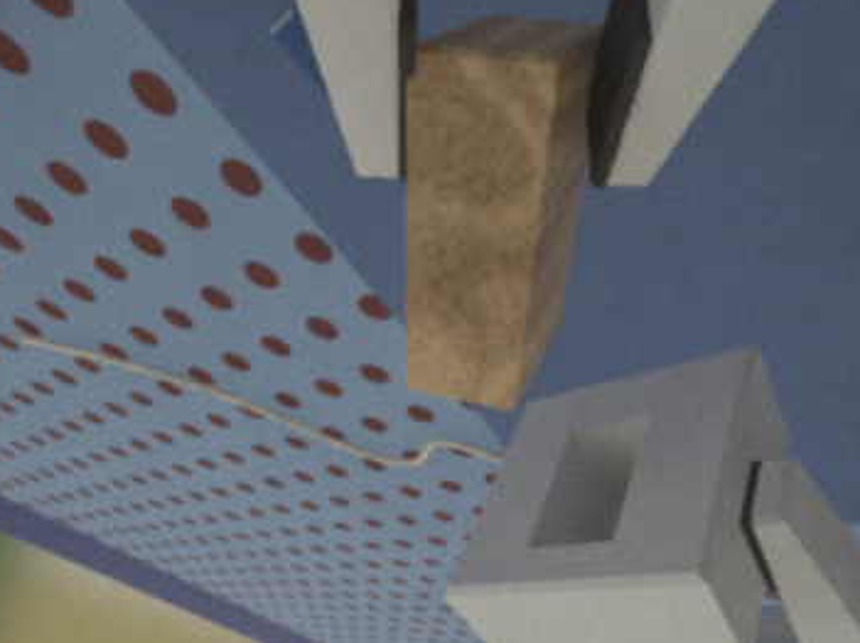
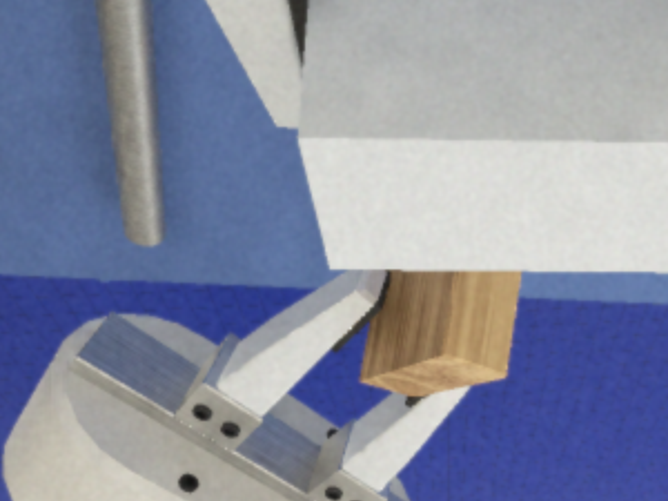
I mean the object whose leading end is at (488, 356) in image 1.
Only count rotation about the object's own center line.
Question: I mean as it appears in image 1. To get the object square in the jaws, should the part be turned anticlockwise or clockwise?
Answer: Anticlockwise
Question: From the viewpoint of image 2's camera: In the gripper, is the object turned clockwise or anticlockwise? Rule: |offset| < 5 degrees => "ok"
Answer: Anticlockwise
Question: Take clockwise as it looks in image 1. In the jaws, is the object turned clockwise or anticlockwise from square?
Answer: Clockwise
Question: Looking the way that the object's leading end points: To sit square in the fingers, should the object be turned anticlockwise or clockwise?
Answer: Anticlockwise
